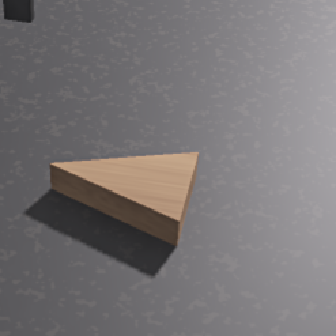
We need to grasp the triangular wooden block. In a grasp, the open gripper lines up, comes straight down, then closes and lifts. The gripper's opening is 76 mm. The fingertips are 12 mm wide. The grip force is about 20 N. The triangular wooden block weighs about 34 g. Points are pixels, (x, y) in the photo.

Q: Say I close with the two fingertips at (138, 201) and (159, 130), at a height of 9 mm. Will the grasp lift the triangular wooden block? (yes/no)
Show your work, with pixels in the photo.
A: Way in: a finger hits the triangular wooden block at (125, 193).
Answer: no
